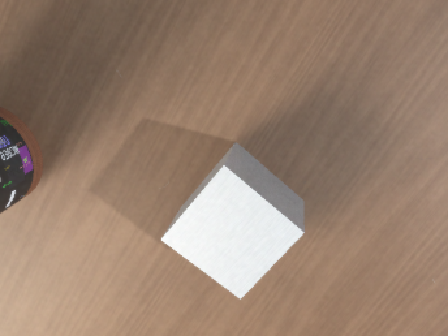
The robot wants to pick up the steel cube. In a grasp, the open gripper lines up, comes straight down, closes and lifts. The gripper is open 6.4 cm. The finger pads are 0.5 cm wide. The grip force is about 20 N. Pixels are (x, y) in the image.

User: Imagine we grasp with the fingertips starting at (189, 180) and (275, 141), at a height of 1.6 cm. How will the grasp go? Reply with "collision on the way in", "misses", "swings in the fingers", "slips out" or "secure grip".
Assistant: slips out
